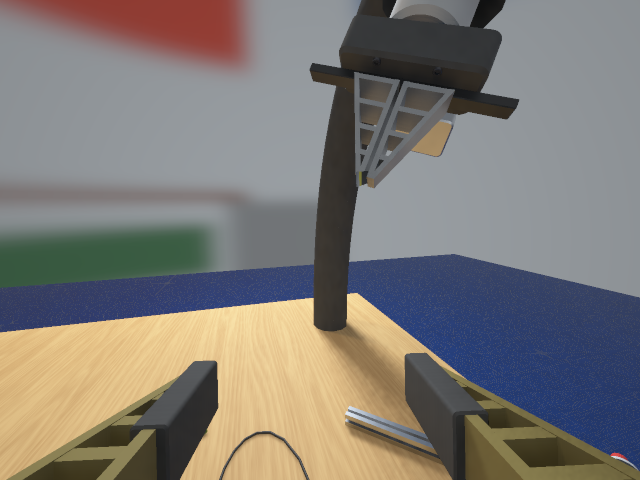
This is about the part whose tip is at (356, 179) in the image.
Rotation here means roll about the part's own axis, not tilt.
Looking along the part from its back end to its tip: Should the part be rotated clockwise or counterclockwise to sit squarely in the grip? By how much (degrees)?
20 degrees counterclockwise
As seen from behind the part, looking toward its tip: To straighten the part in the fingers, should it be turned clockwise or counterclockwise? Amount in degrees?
20 degrees counterclockwise
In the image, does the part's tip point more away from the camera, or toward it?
Toward
